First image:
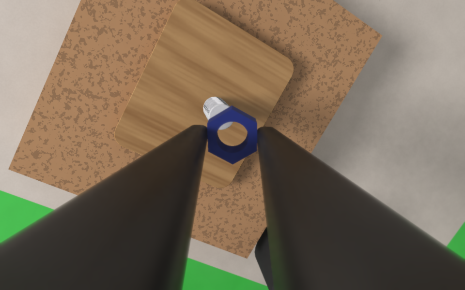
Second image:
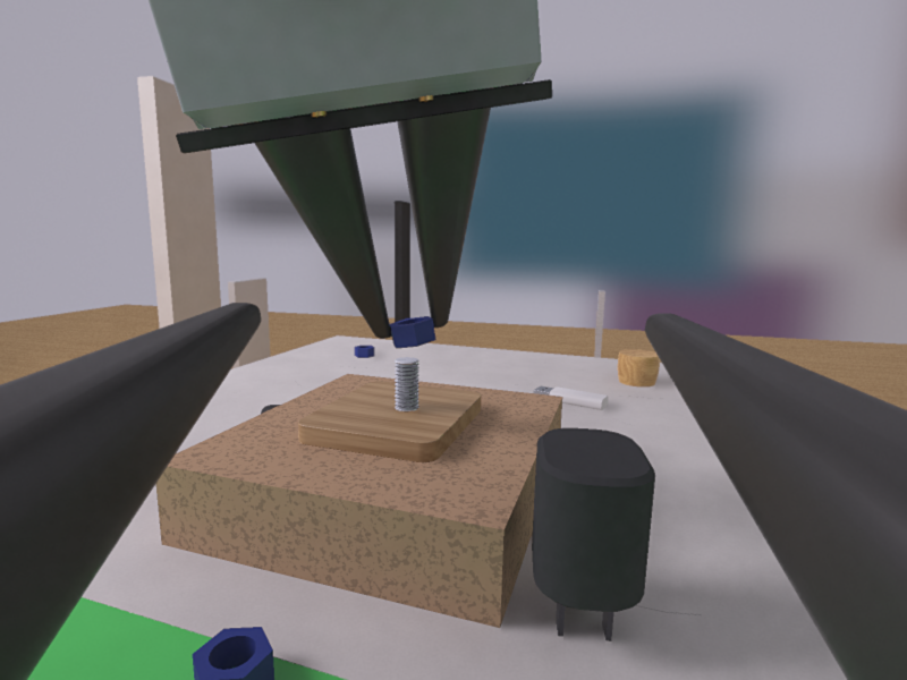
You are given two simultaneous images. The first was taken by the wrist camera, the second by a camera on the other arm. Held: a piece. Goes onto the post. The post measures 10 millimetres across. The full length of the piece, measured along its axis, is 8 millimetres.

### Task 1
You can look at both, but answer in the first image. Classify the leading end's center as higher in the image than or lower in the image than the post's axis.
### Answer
lower

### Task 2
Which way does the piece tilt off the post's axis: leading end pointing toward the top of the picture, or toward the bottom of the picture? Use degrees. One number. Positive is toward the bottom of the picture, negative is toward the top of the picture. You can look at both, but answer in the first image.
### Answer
+1.1

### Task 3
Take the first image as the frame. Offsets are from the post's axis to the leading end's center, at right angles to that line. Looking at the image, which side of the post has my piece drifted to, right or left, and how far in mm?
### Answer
Right, 2.6 mm

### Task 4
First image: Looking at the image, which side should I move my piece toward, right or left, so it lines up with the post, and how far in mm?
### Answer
Left, 2.6 mm

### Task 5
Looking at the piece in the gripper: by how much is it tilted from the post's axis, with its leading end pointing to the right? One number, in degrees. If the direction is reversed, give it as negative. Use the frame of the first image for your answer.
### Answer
+10.9

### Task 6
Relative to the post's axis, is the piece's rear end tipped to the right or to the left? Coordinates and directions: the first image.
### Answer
left

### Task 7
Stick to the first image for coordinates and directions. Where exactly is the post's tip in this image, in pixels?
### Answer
x=221, y=117

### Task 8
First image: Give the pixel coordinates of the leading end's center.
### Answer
x=232, y=131

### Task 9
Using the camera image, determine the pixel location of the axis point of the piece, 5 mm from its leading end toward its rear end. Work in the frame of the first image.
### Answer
x=232, y=134

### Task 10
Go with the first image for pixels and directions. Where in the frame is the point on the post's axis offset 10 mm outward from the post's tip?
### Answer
x=226, y=123

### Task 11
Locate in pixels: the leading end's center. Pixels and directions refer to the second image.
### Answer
x=414, y=342

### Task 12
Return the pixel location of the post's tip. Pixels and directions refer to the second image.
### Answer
x=406, y=359

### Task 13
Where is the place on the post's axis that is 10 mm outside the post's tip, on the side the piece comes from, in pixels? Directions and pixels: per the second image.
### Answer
x=407, y=335

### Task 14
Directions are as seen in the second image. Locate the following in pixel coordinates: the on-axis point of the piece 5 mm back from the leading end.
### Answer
x=412, y=330

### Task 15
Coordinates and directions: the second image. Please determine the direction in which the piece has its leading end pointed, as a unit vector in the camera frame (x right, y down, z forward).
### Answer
[0.17, 0.96, 0.20]

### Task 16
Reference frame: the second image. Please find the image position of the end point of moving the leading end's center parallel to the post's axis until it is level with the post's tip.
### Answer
x=414, y=361

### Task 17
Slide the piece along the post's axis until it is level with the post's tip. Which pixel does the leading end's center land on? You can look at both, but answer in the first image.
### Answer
x=228, y=126

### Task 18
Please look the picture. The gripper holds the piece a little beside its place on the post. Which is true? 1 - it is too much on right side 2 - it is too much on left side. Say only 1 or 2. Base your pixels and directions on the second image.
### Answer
1

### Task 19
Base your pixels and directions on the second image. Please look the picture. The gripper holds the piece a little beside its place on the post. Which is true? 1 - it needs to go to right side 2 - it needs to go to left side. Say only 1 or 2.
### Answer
2
